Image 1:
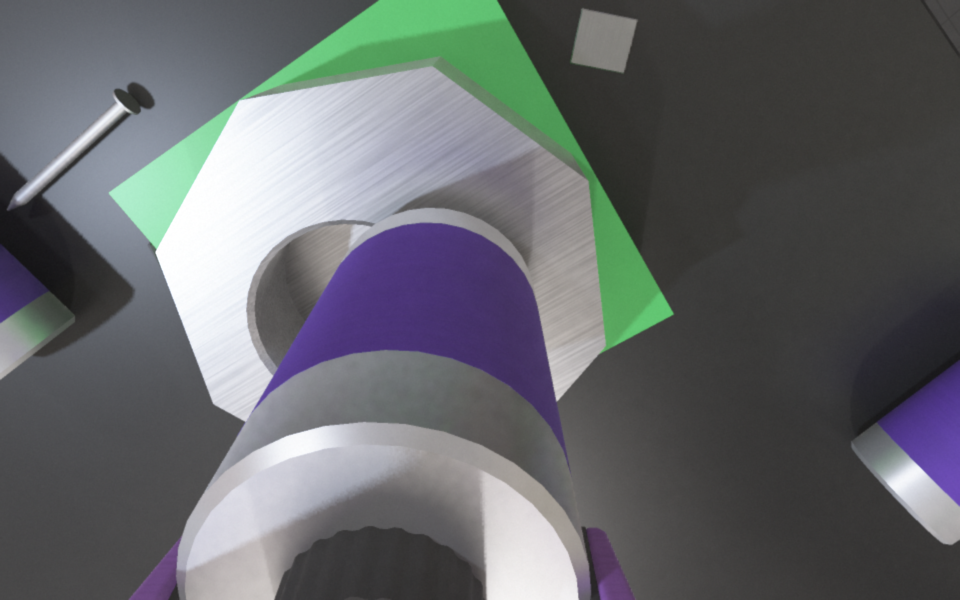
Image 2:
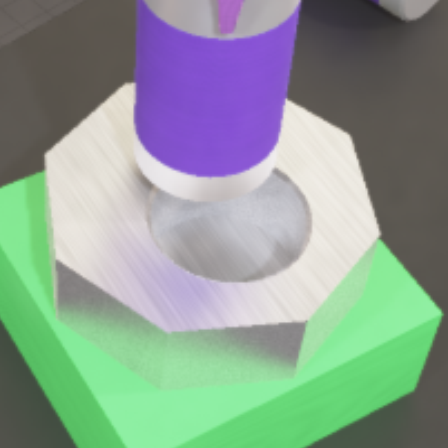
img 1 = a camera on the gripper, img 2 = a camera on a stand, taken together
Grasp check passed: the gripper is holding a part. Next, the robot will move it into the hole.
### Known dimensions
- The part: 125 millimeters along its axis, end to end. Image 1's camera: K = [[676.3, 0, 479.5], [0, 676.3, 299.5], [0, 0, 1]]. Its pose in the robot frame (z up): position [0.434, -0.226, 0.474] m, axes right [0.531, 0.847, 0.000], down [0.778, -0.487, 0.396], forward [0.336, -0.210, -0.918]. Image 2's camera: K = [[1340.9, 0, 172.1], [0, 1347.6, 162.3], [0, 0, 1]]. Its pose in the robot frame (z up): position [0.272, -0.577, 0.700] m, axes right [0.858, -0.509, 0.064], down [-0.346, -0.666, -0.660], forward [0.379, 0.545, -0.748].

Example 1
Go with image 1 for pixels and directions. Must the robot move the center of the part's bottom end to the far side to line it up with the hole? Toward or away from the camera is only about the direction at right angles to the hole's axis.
yes

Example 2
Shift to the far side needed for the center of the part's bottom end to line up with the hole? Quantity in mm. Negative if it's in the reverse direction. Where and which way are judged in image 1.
+18.2

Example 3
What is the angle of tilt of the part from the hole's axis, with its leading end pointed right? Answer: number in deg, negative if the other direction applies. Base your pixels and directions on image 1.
+1

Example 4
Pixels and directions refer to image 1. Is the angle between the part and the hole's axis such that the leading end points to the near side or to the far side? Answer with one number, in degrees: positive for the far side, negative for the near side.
+1
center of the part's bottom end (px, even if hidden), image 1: (434, 304)
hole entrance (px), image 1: (354, 323)
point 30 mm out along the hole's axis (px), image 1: (335, 370)
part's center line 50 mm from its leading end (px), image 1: (420, 388)
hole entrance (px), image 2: (229, 215)
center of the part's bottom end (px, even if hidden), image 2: (204, 149)
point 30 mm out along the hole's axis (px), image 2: (236, 166)
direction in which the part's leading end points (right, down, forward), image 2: [-0.04, 0.66, 0.75]
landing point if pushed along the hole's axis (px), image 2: (203, 165)
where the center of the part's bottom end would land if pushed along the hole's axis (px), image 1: (436, 291)

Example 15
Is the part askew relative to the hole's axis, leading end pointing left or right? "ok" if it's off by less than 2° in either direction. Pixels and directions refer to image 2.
ok

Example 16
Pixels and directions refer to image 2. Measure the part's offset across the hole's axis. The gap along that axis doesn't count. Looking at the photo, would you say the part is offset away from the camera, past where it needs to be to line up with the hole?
Yes

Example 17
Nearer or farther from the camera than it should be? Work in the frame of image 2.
farther
